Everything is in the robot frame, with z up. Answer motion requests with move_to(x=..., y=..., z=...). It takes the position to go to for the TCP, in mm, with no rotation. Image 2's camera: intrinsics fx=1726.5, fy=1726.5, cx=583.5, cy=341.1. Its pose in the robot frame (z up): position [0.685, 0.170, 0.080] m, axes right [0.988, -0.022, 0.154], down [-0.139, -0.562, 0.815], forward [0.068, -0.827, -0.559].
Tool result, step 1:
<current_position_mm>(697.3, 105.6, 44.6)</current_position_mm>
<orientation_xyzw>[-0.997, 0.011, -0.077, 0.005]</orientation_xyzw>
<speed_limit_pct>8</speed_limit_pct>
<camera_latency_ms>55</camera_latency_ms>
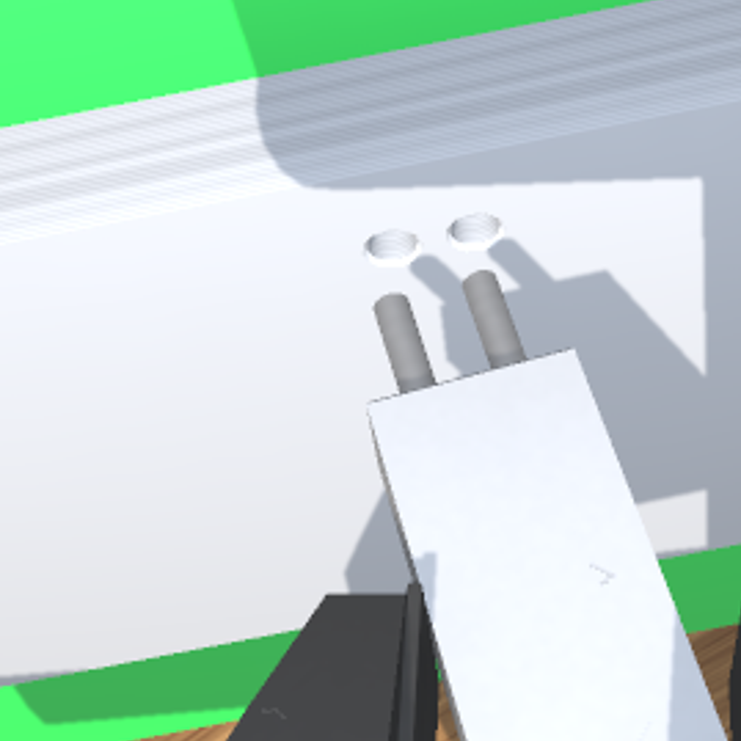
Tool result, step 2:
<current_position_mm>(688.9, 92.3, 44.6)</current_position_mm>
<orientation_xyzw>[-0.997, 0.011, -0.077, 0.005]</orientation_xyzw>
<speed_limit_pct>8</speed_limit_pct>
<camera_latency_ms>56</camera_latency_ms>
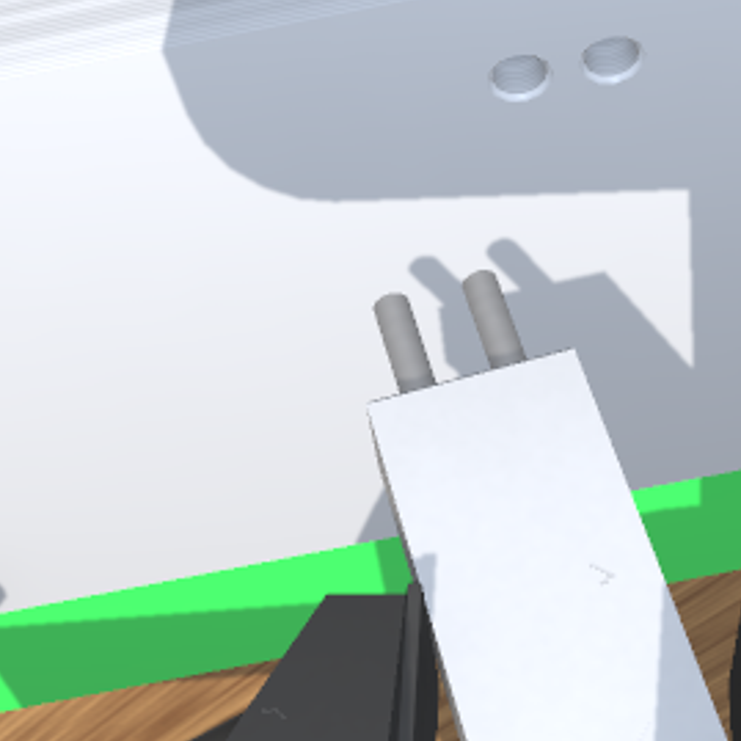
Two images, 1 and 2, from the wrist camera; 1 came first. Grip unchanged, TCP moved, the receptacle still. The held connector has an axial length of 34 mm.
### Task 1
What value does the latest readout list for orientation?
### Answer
[-0.997, 0.011, -0.077, 0.005]
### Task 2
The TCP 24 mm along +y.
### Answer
move_to(x=688.9, y=116.3, z=44.6)
